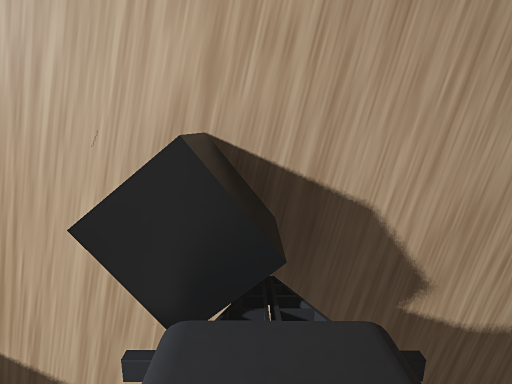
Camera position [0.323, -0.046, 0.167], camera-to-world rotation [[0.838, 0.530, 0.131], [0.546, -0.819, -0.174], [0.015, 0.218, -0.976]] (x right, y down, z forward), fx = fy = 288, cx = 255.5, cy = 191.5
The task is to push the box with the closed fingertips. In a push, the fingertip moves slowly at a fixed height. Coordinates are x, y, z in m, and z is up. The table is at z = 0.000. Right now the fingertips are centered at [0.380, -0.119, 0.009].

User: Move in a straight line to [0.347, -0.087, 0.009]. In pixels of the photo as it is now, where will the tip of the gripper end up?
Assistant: [249, 211]

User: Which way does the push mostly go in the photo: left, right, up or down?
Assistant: up

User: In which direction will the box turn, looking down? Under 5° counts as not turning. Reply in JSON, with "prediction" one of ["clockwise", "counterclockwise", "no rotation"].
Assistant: {"prediction": "counterclockwise"}
